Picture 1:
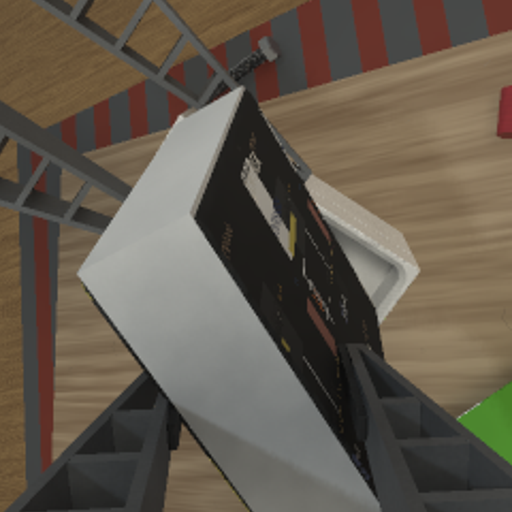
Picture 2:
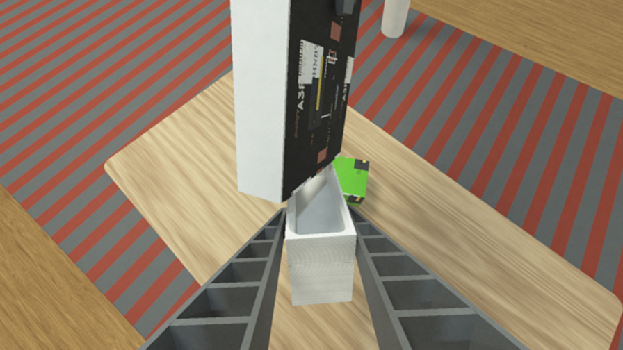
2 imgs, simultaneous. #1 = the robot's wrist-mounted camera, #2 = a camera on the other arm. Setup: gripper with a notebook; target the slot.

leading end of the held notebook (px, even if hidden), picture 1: [281, 223]
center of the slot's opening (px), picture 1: [275, 235]
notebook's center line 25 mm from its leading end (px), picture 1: [278, 260]
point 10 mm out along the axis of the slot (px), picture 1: [273, 244]
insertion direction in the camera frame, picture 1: [0.04, -0.26, 0.96]
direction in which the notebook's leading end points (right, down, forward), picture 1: [0.05, -0.40, 0.92]
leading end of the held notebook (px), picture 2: [300, 168]
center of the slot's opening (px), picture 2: [313, 184]
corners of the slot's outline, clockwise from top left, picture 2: [293, 158], [326, 156], [347, 228], [293, 232]
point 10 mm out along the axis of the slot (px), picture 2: [313, 169]
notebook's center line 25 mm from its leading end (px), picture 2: [304, 123]
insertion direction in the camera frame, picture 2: [0.03, 0.88, 0.47]
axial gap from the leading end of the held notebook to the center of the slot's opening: 12 mm
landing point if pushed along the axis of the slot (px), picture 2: [301, 187]
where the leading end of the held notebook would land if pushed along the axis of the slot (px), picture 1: [283, 213]
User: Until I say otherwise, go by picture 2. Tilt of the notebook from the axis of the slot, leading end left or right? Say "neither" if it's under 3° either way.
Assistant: left
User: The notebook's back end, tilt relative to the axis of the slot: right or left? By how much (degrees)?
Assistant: 6.9° right
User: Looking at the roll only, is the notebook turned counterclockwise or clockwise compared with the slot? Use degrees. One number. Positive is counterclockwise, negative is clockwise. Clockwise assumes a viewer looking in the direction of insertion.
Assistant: -27.6
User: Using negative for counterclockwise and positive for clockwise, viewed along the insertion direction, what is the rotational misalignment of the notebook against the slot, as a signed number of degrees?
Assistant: +27.6°
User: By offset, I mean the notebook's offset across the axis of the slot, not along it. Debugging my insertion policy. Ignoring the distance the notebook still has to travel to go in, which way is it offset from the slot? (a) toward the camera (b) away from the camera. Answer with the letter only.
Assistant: a
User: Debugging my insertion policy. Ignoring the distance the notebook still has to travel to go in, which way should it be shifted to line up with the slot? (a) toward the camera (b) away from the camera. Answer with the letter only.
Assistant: b
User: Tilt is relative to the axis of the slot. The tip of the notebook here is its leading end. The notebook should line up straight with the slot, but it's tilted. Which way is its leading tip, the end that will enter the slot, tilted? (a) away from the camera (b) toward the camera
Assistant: b
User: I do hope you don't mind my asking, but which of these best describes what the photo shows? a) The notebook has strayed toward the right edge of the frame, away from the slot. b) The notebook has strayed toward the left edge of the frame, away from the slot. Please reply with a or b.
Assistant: b
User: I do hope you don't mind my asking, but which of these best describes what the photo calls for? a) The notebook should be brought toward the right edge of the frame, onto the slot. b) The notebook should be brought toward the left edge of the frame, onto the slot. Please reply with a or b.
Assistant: a
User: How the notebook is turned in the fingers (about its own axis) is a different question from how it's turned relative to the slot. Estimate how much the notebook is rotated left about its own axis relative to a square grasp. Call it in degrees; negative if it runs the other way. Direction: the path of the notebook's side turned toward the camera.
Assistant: -28.3
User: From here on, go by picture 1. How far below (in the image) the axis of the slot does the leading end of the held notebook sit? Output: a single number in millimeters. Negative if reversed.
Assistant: -7
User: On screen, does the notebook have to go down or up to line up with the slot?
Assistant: Down
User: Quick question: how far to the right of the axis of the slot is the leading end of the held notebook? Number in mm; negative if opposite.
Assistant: 2
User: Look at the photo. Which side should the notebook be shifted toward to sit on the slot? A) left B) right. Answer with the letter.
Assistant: A
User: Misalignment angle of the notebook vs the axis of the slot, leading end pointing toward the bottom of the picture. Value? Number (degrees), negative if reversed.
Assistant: -8.2
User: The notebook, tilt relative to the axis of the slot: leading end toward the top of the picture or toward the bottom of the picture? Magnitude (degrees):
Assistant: 8.2° up
